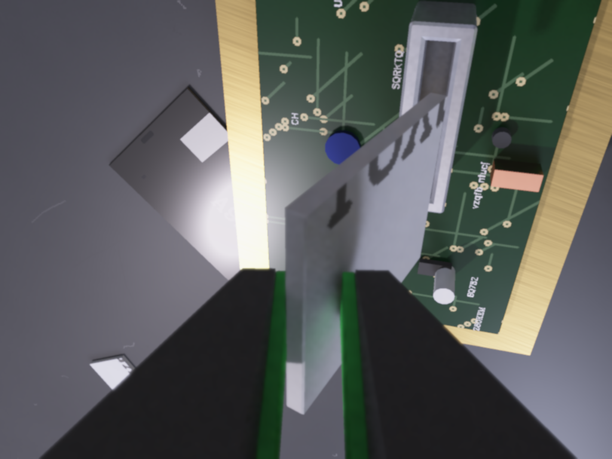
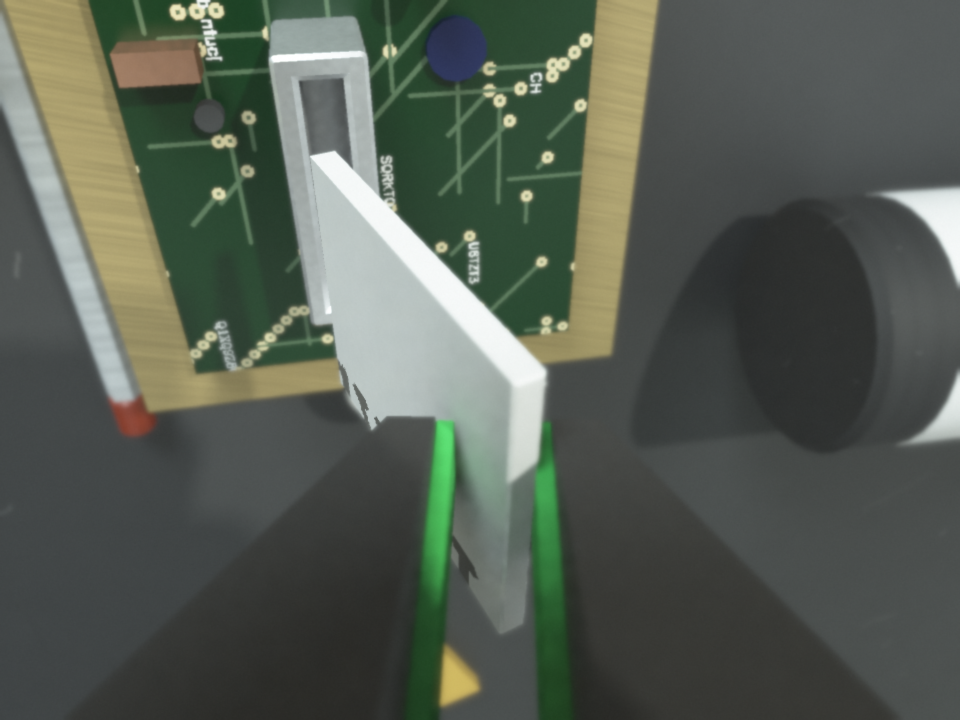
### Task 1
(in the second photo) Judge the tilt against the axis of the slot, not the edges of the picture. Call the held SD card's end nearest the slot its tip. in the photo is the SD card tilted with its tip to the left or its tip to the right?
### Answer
left

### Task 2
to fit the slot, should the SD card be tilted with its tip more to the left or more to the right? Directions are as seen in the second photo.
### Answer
right

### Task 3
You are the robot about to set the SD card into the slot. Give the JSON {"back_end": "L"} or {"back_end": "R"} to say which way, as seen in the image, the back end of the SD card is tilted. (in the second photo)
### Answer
{"back_end": "R"}

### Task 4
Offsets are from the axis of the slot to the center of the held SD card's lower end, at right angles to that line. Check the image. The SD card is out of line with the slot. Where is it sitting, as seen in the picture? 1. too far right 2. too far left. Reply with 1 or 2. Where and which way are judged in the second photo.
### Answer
2

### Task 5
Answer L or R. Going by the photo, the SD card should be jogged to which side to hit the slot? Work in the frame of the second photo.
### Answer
R
